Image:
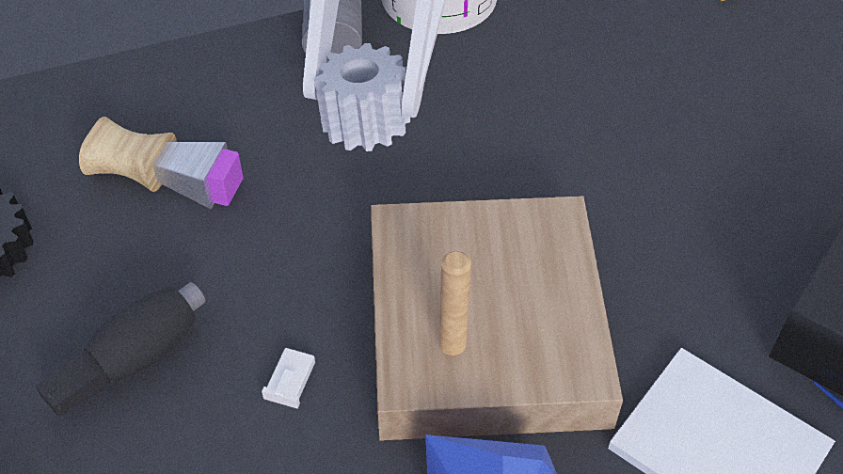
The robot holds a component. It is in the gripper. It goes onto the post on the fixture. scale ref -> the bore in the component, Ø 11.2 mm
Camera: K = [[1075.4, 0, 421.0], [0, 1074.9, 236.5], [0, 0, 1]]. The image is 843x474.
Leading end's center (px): [366, 121]
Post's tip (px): [456, 260]
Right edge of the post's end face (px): [467, 260]
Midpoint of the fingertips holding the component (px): [360, 106]
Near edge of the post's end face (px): [456, 269]
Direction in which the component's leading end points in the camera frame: [0.06, 0.69, 0.72]
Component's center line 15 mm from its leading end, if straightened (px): [364, 85]
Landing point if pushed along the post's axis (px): [369, 173]
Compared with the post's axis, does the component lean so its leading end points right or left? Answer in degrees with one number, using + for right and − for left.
3
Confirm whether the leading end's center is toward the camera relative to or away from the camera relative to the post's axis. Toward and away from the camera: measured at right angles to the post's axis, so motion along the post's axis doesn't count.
Away
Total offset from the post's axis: 0.0436 m
